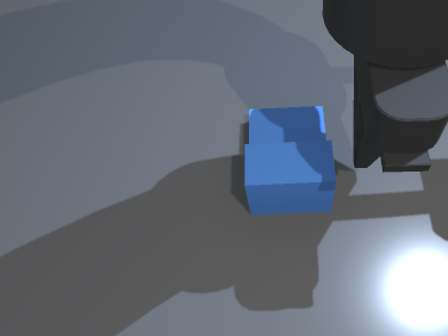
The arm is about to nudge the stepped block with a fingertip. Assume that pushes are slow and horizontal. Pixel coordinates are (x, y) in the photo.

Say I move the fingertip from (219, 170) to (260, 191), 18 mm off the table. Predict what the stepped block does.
It slides, and turns counterclockwise by about 15° (seen from above).
